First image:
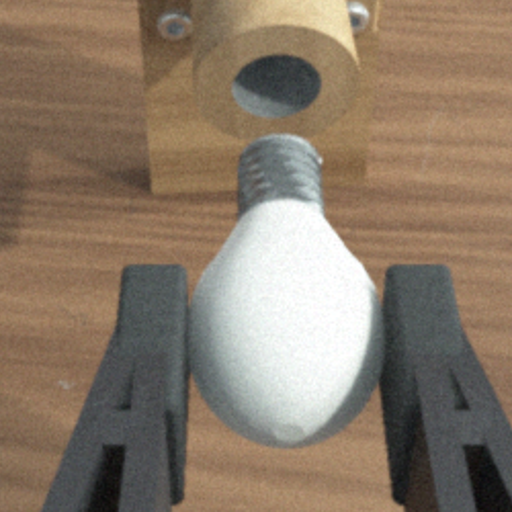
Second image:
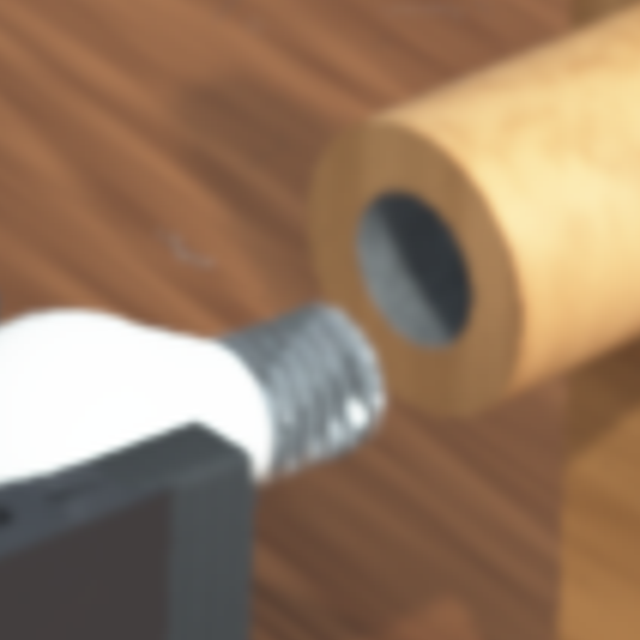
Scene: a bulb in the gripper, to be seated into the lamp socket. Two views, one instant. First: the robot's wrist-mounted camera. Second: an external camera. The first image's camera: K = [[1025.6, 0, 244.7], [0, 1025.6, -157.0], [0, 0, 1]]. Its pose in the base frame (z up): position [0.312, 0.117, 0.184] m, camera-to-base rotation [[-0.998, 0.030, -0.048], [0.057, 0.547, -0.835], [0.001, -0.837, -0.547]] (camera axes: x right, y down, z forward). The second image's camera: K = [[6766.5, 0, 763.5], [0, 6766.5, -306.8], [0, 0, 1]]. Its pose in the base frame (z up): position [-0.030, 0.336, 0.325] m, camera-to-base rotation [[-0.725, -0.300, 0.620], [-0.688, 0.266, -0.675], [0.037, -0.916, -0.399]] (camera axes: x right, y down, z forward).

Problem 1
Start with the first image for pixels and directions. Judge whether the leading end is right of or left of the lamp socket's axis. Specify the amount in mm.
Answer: Left, 0.8 mm

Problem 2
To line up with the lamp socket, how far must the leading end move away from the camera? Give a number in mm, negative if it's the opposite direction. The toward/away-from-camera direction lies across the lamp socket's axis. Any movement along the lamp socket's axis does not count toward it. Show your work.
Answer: The first image: leading end at (279, 161), lamp socket at (276, 86)
The second image: leading end at (337, 375), lamp socket at (414, 269)
Let g be the gap along the axis, d the offset away from the first image's camera, and s the offset to the right in the first image
s ≈ -0.8 mm
In the first image it looks 10.2 mm out along the axis: 0.73 g + 0.68 d = 10.2
In the second image it looks 5.1 mm across the axis (down is positive): 0.85 d + 0.53 s = 5.1
Solving: g = 7.9 mm, d = 6.5 mm
=> -6.5

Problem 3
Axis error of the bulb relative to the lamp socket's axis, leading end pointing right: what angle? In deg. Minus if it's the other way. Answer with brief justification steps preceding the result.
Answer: Leading end at (279, 161)
30 mm back along its center line: (286, 362)
If it were straight, that would be at (300, 367)
The difference has a component of 13.7 px left
At about 8.56 px/mm, that's 13.7 / 8.56 = 1.6 mm
Its rear end leans asin(1.6 / 30) = 3° that way, so its leading end points right
=> 3

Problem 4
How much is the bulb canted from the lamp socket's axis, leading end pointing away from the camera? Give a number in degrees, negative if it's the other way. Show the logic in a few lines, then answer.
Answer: If it were straight, the bulb would be seen about 51° from end-on
It's seen about 48° from end-on
Its rear end leans 51 - 48 = 3° toward the camera, so its leading end points away from the camera
=> 3
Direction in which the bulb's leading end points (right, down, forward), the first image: [0.00, -0.51, 0.86]
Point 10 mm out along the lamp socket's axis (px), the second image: (320, 311)
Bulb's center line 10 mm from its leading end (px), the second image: (236, 412)
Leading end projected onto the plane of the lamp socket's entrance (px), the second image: (411, 341)
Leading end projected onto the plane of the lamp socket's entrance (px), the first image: (274, 118)

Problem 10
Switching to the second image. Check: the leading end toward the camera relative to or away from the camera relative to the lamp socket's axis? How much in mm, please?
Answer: Away, 4.2 mm

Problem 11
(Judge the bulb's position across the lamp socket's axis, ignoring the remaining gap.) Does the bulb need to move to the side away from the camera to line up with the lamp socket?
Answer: No
